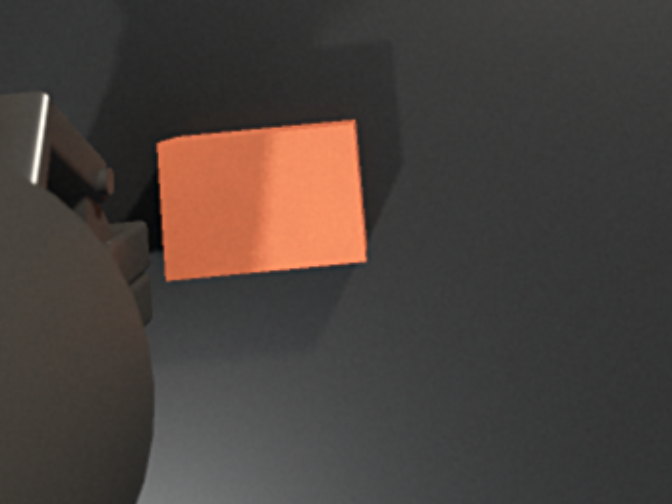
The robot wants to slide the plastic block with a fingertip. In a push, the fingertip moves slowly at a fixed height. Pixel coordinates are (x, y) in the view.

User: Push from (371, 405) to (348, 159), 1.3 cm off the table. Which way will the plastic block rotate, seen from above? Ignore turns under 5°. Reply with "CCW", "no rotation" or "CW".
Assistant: CCW
